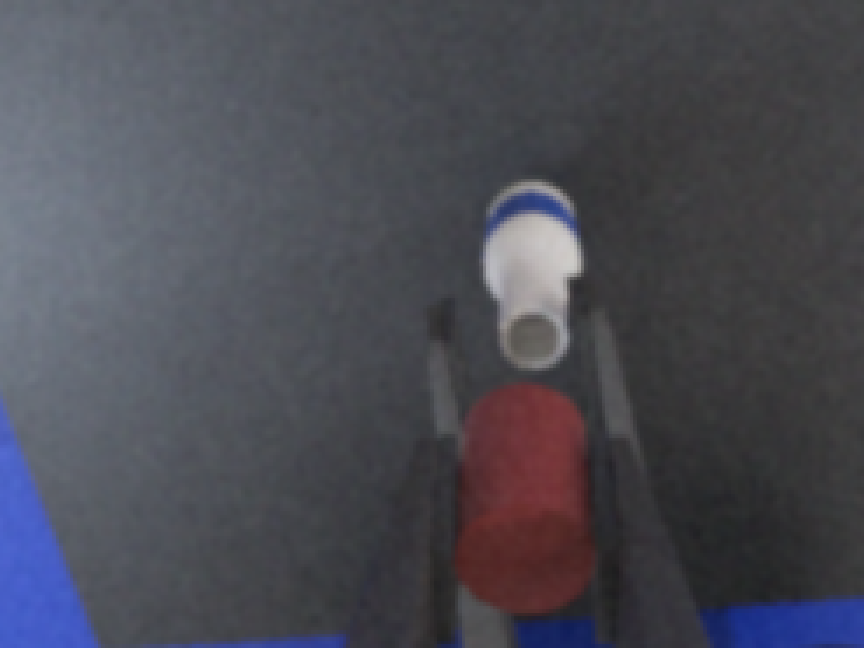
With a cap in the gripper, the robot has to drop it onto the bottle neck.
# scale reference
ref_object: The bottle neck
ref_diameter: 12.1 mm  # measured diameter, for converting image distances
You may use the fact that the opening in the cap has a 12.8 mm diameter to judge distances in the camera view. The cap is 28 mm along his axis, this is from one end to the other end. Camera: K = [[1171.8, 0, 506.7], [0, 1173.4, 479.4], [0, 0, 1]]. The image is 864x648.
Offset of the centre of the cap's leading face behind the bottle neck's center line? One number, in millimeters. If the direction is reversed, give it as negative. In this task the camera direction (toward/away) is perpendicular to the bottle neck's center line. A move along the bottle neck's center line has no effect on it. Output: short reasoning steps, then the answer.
Leading end at (523, 435), bottle neck at (533, 338)
Gap along the axis ≈ 42.9 mm
Pushed straight on, it lands at (522, 306)
Its miss has a component of 32.2 px toward the viewer
Scale that way ≈ 5.16 px/mm
Offset = 32.2 / 5.16 = 6.2 mm
Answer: -6.2

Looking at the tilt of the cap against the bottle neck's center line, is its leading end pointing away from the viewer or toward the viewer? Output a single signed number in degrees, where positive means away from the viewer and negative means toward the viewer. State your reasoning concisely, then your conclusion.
Leading end at (523, 435)
20 mm back along its center line: (524, 519)
If it were straight, that would be at (524, 516)
The difference has a component of 3.4 px away from the viewer
At about 6.26 px/mm, that's 3.4 / 6.26 = 0.5 mm
Its tail end leans asin(0.5 / 20) = 1° that way, so its leading end points toward the viewer
Answer: -1
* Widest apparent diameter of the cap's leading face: 121 px
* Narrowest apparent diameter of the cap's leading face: 101 px
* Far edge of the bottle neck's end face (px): (534, 368)
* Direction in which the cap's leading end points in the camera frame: [0.01, -0.58, 0.82]
